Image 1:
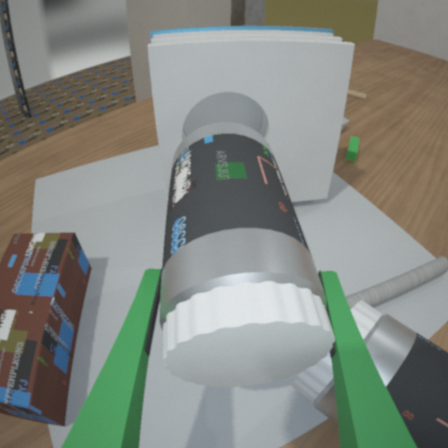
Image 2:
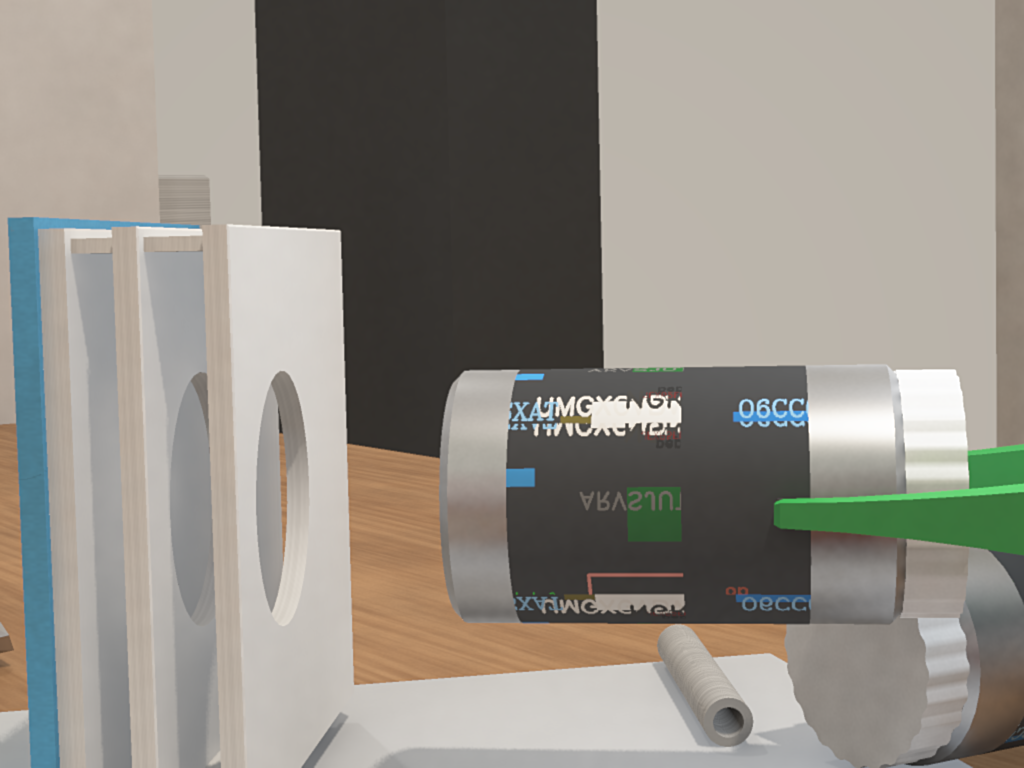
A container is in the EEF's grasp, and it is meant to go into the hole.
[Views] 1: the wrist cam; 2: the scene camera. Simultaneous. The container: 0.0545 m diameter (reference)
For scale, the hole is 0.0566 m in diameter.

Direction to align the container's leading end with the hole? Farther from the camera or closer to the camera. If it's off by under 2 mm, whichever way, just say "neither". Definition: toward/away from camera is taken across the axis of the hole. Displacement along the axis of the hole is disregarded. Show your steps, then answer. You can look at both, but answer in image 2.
Image 2: leading end at (459, 496), hole at (284, 497)
Image 1: leading end at (223, 167), hole at (226, 133)
Let g be the gap along the axis, d the offset away from image 2's camera, and s the offset downward in image 2
s ≈ 0.1 mm
In image 2 it looks 37.6 mm out along the axis: 0.98 g + 0.21 d = 37.6
In image 1 it looks -6.1 mm across the axis (right is positive): 0.94 d - 0.35 s = -6.1
Solving: g = 39.7 mm, d = -6.5 mm
Answer: Farther
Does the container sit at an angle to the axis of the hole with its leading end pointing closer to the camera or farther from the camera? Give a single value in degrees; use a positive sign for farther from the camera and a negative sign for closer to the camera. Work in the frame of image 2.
3
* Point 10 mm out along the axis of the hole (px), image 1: (228, 140)
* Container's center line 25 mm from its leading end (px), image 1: (227, 196)
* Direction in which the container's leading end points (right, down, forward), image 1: [-0.13, -0.59, 0.79]
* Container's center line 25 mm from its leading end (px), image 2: (574, 495)
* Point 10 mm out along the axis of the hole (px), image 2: (328, 497)
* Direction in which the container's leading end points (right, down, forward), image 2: [-0.99, 0.01, 0.13]
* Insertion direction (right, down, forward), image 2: [-1.00, 0.02, 0.08]
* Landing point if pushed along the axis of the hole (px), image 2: (278, 498)
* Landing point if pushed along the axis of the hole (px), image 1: (216, 133)
